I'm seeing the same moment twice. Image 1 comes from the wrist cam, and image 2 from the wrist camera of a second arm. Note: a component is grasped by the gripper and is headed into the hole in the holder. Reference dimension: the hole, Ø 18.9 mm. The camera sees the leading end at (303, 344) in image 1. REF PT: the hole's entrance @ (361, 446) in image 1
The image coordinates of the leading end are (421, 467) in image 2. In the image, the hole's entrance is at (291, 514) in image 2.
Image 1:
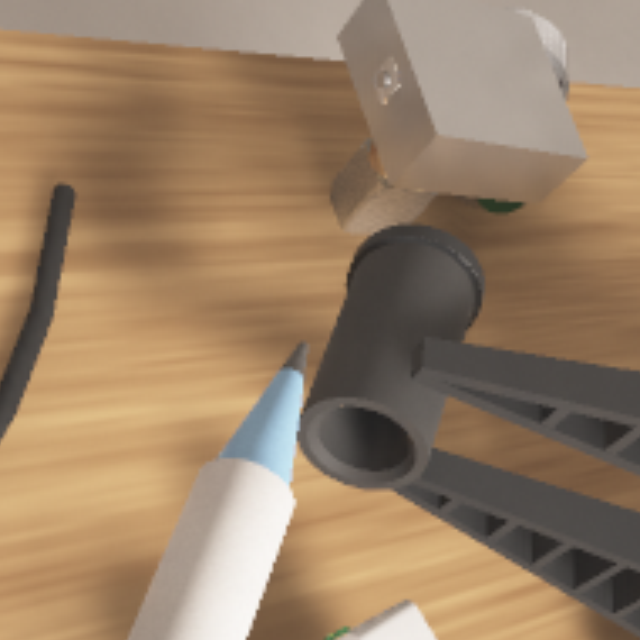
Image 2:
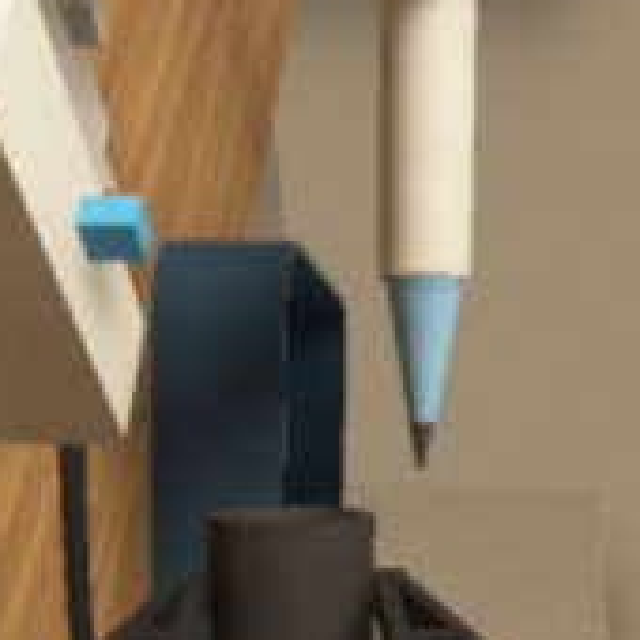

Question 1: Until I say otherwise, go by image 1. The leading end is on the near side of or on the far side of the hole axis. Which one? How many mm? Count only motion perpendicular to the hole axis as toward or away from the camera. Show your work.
Image 1: leading end at (303, 344), hole at (361, 446)
Image 2: leading end at (421, 467), hole at (291, 514)
Let g be the gap along the axis, d the offset away from image 1's camera, and s the offset to the right in image 1
s ≈ -16.4 mm
In image 1 it looks -13.4 mm out along the axis: 0.78 g + 0.63 d + 0.03 s = -13.4
In image 2 it looks 23.5 mm across the axis (right is positive): -0.97 d + 0.23 s = 23.5
Solving: g = 6.2 mm, d = -28.1 mm
So: Near side, 28.1 mm
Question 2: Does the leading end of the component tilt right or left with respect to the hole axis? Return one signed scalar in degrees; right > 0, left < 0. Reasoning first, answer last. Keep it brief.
Leading end at (303, 344)
50 mm back along its center line: (211, 579)
If it were straight, that would be at (211, 579)
The difference has a component of 0.0 px right
At about 6.63 px/mm, that's 0.0 / 6.63 = 0.0 mm
Its tail end leans asin(0.0 / 50) = 0° that way
So: 0
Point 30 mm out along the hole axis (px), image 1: (320, 567)
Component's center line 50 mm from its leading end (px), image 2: (425, 176)
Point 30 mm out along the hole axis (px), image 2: (290, 322)
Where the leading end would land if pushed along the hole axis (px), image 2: (420, 501)
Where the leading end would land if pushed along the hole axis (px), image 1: (313, 320)
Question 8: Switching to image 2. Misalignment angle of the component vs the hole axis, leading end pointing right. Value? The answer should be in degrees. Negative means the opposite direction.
0
